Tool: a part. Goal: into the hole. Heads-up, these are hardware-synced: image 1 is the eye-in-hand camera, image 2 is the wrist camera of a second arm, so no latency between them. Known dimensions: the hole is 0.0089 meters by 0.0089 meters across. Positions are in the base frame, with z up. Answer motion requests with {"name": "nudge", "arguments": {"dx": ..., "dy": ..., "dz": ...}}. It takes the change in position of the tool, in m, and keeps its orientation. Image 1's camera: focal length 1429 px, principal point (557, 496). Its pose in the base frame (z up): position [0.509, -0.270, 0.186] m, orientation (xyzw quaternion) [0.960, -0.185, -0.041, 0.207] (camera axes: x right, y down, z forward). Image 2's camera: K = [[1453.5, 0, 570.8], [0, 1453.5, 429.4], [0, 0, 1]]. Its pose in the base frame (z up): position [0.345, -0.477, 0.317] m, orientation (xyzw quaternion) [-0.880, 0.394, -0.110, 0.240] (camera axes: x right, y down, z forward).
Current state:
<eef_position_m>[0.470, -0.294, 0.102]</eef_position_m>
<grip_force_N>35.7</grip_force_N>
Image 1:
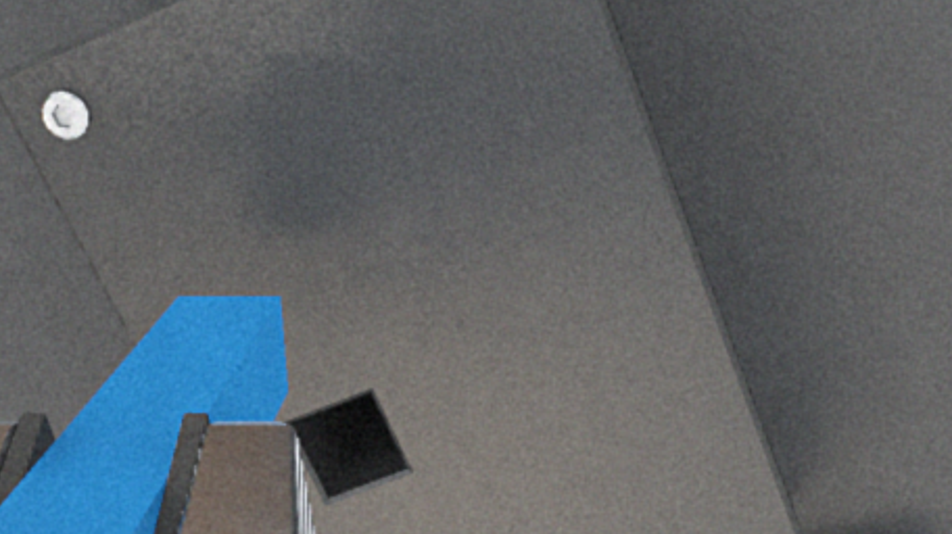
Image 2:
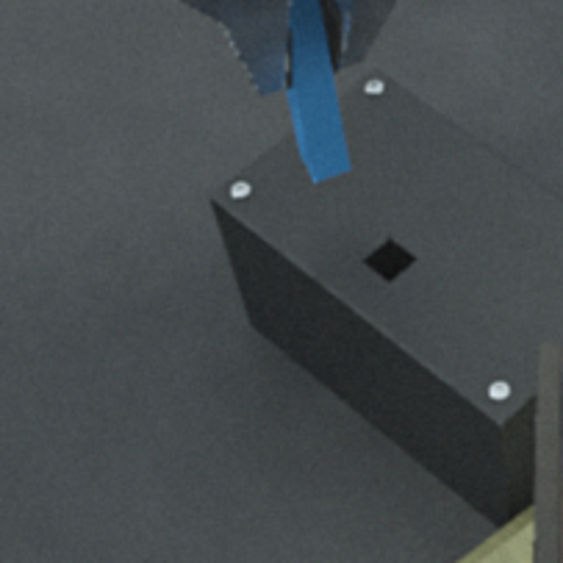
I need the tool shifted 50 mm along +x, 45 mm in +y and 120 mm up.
{"name": "nudge", "arguments": {"dx": 0.050, "dy": 0.045, "dz": 0.120}}
